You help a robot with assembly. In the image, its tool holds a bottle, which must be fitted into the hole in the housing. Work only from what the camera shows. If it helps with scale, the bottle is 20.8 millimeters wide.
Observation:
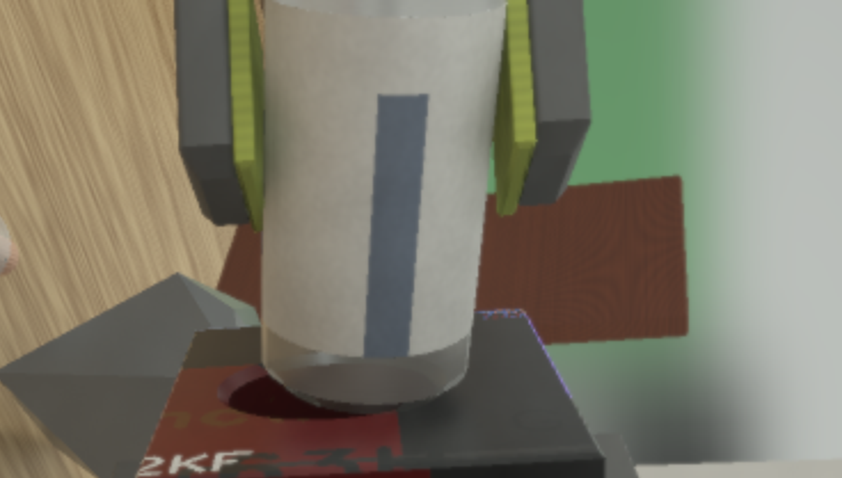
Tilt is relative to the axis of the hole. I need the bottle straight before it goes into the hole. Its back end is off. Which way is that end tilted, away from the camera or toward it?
Toward the camera.
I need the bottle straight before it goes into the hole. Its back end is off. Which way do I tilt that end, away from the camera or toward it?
Away from the camera.
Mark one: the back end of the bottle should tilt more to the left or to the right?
left
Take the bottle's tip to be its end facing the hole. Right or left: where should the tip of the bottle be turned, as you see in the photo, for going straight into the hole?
right
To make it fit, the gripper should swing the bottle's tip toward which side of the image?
Right
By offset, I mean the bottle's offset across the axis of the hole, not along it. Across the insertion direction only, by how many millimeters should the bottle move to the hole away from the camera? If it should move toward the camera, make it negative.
+4.0 mm
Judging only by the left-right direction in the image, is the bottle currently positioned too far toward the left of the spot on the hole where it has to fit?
No
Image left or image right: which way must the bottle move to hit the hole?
Image left
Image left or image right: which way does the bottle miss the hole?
Image right
